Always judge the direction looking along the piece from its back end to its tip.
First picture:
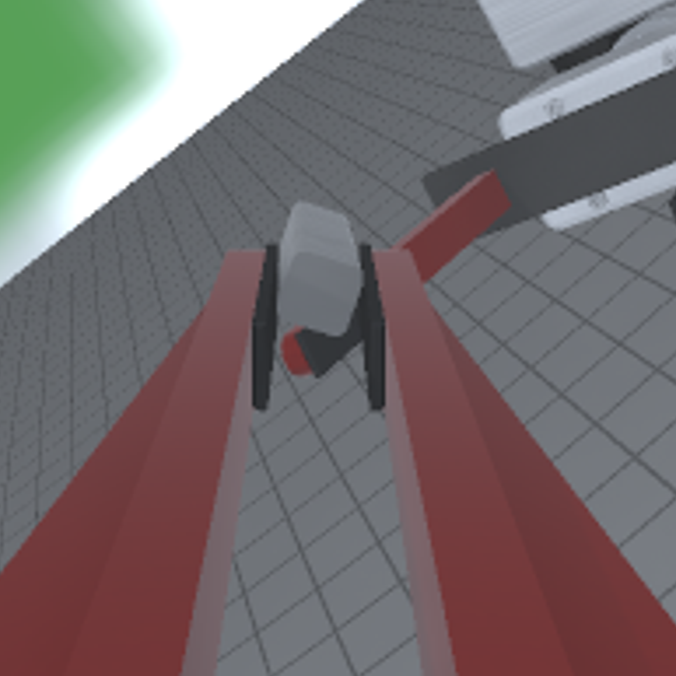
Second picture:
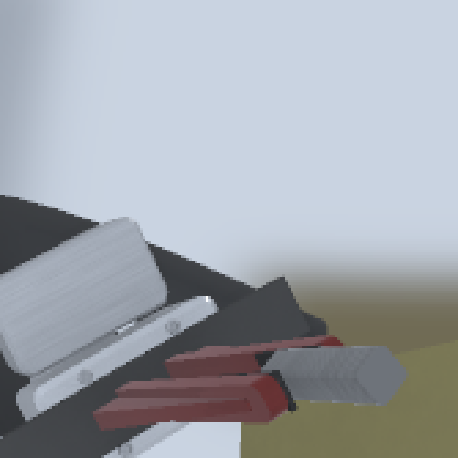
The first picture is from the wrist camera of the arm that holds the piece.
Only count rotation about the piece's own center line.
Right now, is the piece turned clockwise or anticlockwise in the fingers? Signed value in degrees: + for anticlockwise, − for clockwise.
-19

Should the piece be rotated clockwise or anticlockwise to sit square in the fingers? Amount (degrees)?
anticlockwise, 19 degrees
